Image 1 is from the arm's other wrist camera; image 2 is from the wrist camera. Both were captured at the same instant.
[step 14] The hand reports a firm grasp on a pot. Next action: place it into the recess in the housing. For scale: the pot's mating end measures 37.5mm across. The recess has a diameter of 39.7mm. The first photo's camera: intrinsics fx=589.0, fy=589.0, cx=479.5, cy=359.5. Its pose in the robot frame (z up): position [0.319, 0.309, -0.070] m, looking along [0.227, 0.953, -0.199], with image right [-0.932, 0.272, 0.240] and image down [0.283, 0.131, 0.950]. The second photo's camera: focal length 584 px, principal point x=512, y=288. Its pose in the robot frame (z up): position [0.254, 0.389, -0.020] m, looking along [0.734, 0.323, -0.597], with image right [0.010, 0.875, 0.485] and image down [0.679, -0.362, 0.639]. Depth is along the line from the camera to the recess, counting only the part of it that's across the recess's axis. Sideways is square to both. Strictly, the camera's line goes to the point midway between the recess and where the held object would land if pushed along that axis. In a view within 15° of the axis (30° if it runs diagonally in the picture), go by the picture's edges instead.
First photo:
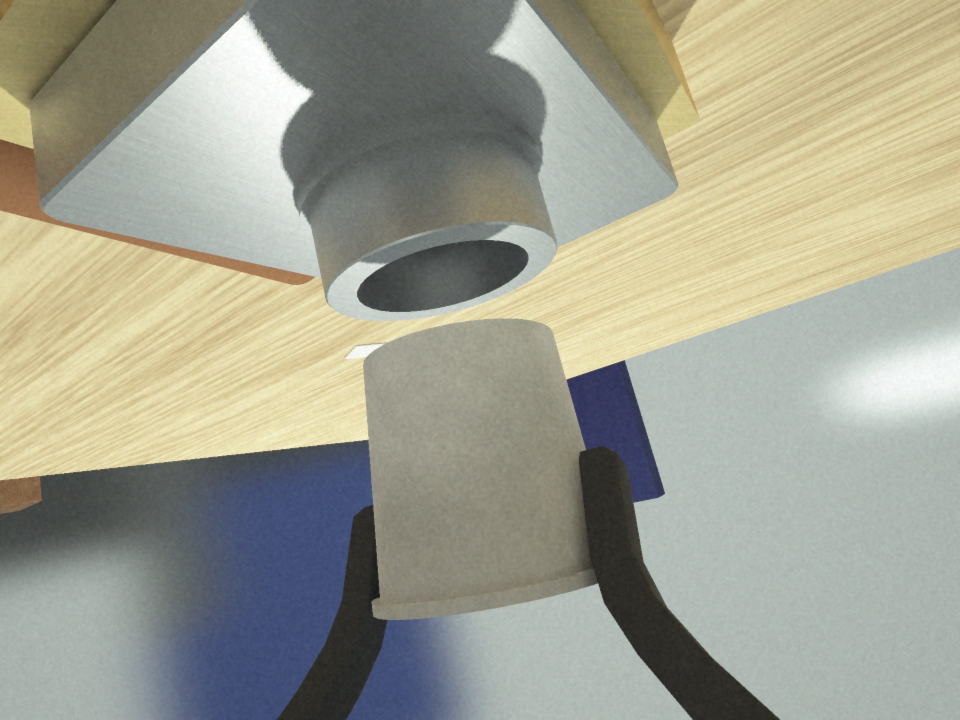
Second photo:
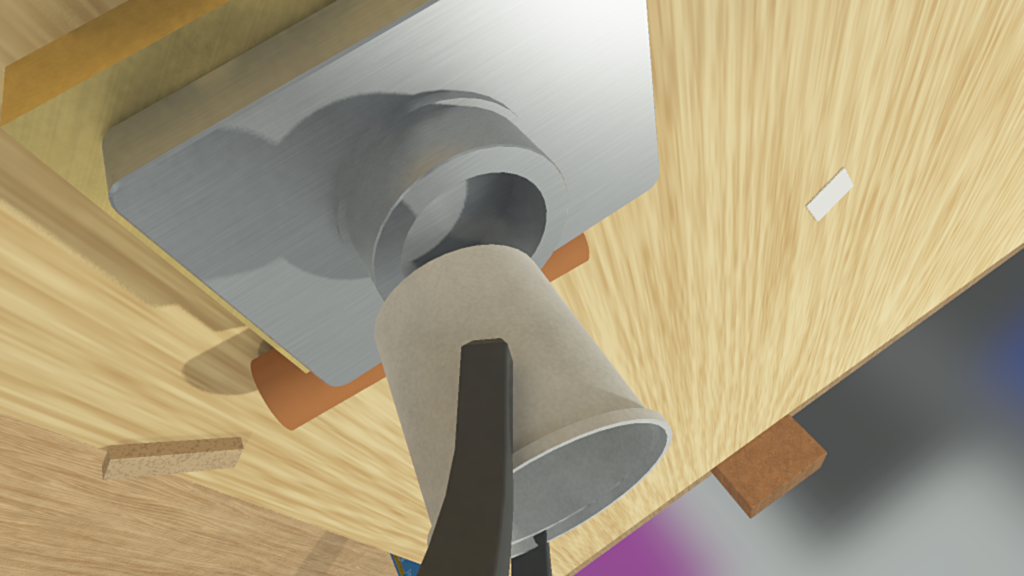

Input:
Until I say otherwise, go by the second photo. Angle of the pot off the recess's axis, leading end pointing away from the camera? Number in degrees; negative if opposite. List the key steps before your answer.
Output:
If it were straight, the pot would be seen about 52° from end-on
It's seen about 54° from end-on
Its tail end leans 54 - 52 = 2° away from the camera, so its leading end points towards the camera
Answer: -2

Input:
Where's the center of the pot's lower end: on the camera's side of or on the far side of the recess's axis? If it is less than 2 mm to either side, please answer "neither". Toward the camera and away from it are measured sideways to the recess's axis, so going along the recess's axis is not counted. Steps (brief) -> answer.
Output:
The second photo: leading end at x=461, y=311, recess at x=477, y=243
The first photo: leading end at x=459, y=353, recess at x=444, y=280
Let g be the gap along the axis, d the offset away from the second photo's camera, and s the offset to the right in the second photo
s ≈ -12.1 mm
In the second photo it looks 9.5 mm out along the axis: 0.74 g + 0.67 d + 0.04 s = 9.5
In the first photo it looks -0.6 mm across the axis (right is positive): -0.82 d + 0.58 s = -0.6
Solving: g = 20.6 mm, d = -7.8 mm
Answer: Camera's side

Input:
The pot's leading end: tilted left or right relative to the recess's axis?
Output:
Right
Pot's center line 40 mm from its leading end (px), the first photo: x=496, y=564
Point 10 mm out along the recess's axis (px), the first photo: x=454, y=321
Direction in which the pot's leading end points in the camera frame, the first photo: [-0.17, -0.95, 0.26]
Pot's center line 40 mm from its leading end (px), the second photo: x=547, y=478
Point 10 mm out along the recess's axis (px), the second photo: x=496, y=268
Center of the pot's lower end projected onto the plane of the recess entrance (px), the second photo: x=423, y=253
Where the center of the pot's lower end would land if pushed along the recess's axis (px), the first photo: x=435, y=257

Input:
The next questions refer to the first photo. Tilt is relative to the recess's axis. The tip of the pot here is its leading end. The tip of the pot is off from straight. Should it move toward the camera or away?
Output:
toward

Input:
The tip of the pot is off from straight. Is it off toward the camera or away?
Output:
away
